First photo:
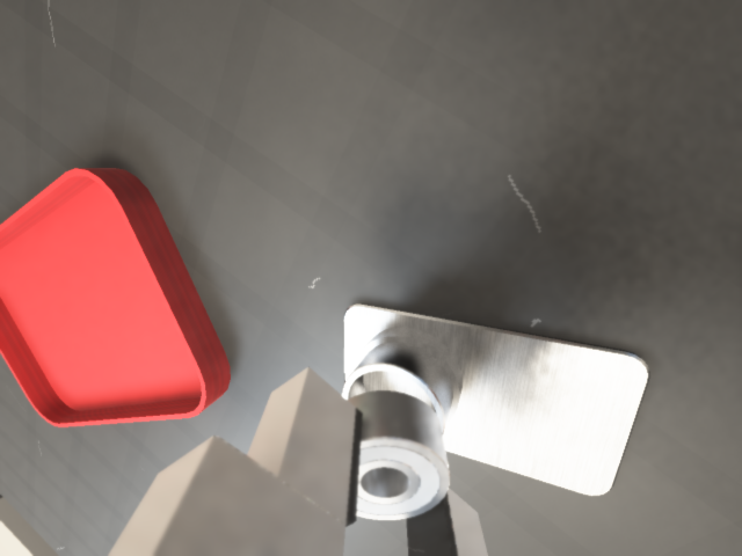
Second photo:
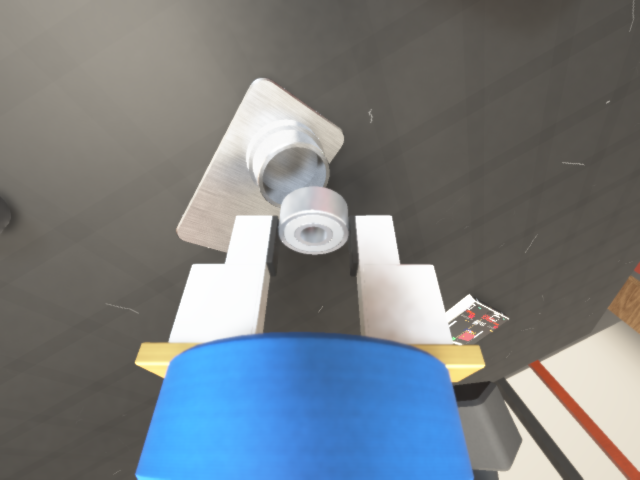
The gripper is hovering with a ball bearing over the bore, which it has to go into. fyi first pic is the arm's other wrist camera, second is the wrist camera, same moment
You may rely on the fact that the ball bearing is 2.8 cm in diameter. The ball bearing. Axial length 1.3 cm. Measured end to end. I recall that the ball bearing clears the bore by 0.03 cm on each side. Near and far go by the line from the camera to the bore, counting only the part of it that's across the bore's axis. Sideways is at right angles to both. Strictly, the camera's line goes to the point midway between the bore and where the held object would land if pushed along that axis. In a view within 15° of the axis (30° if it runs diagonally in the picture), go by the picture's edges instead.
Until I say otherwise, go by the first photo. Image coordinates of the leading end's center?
(384,432)
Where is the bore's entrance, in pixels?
(390,412)
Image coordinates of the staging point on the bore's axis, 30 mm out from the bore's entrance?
(345,499)
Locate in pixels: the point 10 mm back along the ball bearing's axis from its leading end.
(384,471)
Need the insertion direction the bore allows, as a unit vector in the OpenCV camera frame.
[0.38, -0.30, 0.88]
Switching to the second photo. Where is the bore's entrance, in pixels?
(295,178)
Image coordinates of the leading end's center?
(314,211)
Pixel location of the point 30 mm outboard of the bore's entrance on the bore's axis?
(315,218)
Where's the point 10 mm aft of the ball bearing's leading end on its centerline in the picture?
(313,229)
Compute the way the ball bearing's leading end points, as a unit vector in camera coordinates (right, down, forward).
[0.01, -0.80, 0.59]
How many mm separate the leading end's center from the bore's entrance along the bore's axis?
16 mm
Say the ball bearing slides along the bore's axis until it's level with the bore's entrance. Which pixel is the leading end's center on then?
(304,191)
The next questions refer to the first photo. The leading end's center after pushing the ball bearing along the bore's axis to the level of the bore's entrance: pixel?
(403,394)
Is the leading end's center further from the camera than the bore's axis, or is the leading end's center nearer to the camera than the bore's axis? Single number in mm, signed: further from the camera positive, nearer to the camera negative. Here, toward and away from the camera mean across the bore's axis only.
-8
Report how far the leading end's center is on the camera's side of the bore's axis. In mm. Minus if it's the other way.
8
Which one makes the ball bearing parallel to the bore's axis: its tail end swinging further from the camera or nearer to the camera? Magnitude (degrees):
0°
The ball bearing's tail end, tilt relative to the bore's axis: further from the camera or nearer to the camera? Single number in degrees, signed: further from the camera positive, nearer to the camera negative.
0
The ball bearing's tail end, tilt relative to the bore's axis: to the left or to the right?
right
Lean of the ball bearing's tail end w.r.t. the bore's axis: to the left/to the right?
right
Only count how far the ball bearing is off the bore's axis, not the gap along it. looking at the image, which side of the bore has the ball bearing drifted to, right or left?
right
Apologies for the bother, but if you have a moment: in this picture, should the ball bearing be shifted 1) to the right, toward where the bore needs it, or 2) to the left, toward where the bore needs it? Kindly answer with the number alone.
2
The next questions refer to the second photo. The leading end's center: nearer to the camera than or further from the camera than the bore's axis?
further
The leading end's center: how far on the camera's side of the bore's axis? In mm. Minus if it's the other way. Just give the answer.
-8
